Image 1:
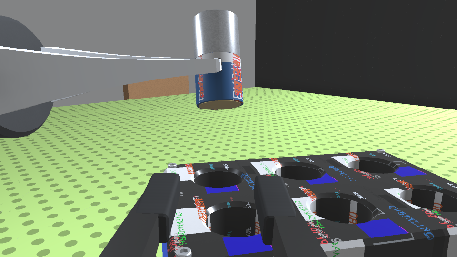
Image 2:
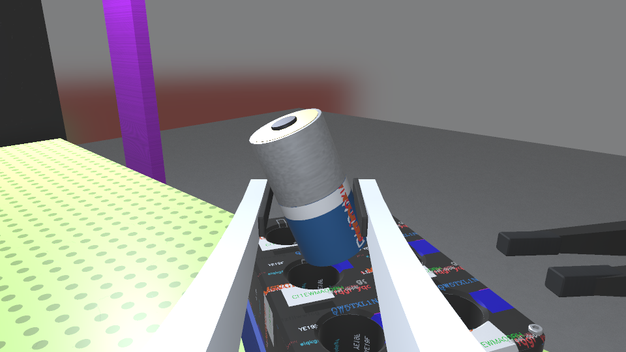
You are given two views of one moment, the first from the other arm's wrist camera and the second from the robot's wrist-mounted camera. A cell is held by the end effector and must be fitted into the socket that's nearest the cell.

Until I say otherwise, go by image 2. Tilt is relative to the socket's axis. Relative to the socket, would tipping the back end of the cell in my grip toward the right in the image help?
Yes
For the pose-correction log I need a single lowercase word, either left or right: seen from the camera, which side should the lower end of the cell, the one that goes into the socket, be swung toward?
left
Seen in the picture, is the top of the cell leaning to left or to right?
left
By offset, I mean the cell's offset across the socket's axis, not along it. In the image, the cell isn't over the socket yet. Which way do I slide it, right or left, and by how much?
Right, 7.2 mm
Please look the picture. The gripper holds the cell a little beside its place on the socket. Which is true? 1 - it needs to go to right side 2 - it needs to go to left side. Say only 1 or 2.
1
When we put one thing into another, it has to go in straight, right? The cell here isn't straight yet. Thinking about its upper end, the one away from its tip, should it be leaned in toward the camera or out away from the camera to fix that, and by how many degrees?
Out away from the camera, 8 degrees.
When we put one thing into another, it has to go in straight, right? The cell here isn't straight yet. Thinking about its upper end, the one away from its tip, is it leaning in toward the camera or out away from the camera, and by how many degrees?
In toward the camera, 8 degrees.
